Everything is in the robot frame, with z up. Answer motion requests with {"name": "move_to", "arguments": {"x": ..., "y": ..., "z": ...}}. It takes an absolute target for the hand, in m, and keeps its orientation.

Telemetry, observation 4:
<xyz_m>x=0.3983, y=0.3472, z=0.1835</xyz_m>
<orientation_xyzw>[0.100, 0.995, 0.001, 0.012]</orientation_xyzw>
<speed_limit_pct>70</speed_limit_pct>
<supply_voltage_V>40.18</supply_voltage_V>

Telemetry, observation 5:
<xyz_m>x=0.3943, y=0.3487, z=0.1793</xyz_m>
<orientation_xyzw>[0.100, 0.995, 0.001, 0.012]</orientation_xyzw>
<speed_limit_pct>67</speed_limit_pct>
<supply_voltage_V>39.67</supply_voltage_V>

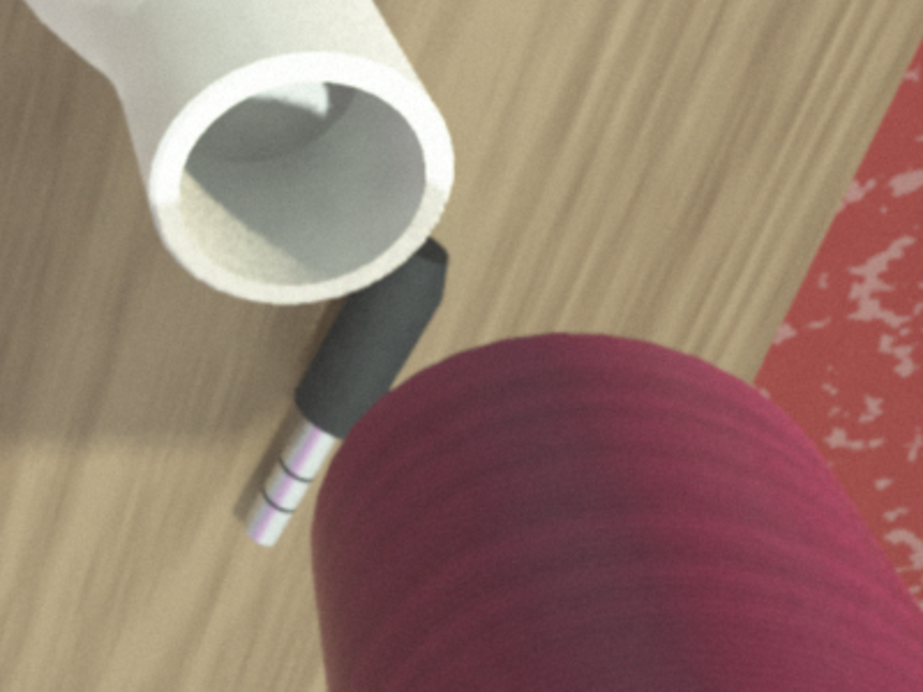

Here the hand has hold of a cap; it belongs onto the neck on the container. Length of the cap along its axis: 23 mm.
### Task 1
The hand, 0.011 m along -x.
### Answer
{"name": "move_to", "arguments": {"x": 0.3833, "y": 0.3487, "z": 0.1793}}
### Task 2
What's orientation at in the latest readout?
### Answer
[0.100, 0.995, 0.001, 0.012]
